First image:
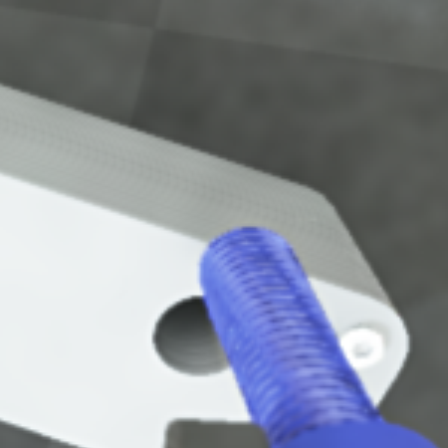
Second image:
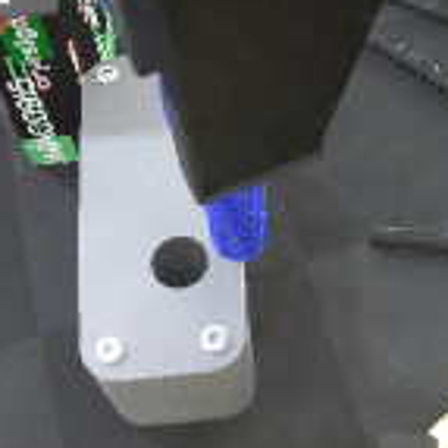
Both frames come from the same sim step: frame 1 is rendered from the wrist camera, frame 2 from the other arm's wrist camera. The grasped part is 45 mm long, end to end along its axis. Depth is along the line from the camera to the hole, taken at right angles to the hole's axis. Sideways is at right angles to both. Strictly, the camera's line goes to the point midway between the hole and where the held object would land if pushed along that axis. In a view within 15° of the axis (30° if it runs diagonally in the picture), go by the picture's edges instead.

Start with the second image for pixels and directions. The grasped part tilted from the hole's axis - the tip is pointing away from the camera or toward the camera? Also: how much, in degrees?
Away, 1°
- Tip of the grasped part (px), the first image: [245, 267]
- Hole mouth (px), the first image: [201, 336]
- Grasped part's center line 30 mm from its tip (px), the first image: [321, 437]
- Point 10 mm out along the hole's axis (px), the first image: [218, 386]
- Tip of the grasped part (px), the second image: [239, 238]
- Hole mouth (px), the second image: [179, 262]
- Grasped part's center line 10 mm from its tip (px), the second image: [235, 209]
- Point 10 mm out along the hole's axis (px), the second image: [171, 235]
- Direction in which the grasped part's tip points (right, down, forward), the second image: [0.00, 0.41, 0.91]
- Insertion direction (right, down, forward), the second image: [0.00, 0.41, 0.91]
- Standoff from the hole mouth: 0.0043 m
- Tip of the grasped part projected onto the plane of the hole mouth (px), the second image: [241, 249]
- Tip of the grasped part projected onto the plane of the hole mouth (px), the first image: [237, 248]
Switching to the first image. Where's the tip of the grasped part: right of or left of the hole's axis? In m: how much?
Right, 0.0067 m
